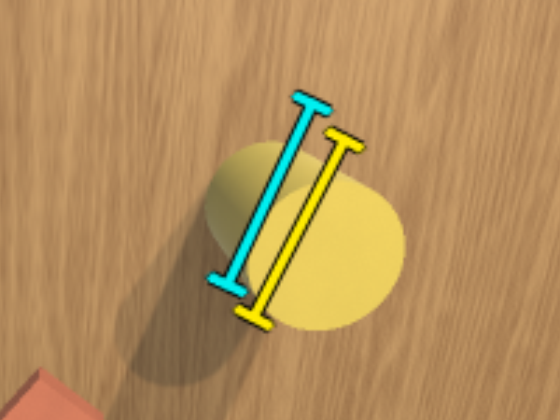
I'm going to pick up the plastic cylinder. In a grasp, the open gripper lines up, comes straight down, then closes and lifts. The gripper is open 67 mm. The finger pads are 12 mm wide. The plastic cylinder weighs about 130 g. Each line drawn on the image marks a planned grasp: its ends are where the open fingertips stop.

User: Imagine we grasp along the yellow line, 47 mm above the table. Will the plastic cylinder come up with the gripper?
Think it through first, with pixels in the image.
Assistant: Open fingertips: [253, 317] and [344, 140]
Way in: clear.
The fingers overlap it by 34 mm from their tips.
Width at the pads: 47 mm
Once gripped, the pads press on it head-on.
Weight: about 130 g
Center of mass: [291, 226], 1 mm horizontally from the middle of where it's gripped
The pads can hold that.
Answer: Yes
